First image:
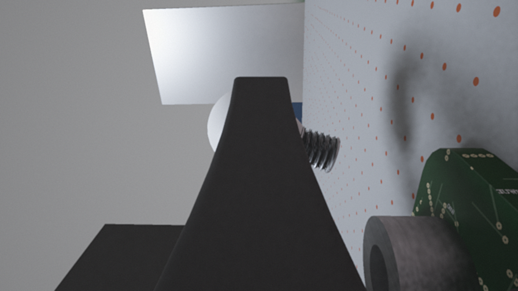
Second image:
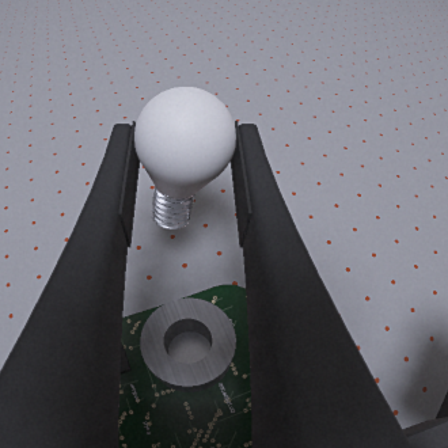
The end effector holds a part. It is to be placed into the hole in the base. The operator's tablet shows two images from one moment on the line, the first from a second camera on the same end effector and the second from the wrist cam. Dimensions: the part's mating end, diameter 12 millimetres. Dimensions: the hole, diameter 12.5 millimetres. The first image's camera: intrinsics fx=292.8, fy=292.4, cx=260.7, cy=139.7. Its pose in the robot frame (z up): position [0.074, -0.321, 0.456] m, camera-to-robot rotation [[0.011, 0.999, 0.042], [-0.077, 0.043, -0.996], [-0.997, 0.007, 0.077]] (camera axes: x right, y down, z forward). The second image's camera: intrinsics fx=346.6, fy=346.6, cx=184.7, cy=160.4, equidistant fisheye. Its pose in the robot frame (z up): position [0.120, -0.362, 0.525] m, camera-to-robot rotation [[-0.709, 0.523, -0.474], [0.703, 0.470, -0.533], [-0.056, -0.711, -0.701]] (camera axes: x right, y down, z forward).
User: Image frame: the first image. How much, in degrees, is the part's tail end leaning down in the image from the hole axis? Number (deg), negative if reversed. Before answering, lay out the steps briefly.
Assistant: Leading end at (333, 155)
30 mm back along its center line: (242, 126)
If it were straight, that would be at (237, 156)
The difference has a component of 28.5 px up in the image
At about 3.09 px/mm, that's 28.5 / 3.09 = 9.2 mm
Its tail end leans asin(9.2 / 30) = 18° that way, so its leading end points down in the image
=> -18
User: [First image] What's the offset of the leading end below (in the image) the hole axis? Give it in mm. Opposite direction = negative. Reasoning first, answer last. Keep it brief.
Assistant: Leading end at (333, 155), hole at (378, 275)
Gap along the axis ≈ 4.2 mm
Pushed straight in, it lands at (347, 155)
Its miss has a component of 115.8 px up in the image
Scale that way ≈ 3.96 px/mm
Offset = 115.8 / 3.96 = 29.2 mm
=> -29.2
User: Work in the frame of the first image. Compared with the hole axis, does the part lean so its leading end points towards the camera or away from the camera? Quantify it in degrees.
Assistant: 5 degrees away
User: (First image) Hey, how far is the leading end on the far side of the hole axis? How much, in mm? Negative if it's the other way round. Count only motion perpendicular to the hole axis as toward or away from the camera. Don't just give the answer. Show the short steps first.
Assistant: The first image: leading end at (333, 155), hole at (378, 275)
The second image: leading end at (170, 217), hole at (187, 340)
Let g be the gap along the axis, d the offset away from the first image's camera, and s the offset downward in the first image
s ≈ -29.2 mm
In the first image it looks 8.5 mm out along the axis: 0.96 g + 0.27 d + 0.06 s = 8.5
In the second image it looks 1.3 mm across the axis (right is positive): -0.76 d - 0.65 s = 1.3
Solving: g = 4.1 mm, d = 23.3 mm
=> 23.3
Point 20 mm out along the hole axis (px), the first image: (282, 273)
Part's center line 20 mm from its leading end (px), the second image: (180, 161)
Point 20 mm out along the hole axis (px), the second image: (182, 315)
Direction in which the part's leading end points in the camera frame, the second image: [-0.17, 0.84, 0.51]
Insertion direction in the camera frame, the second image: [0.06, 0.71, 0.70]
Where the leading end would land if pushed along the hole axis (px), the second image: (171, 225)
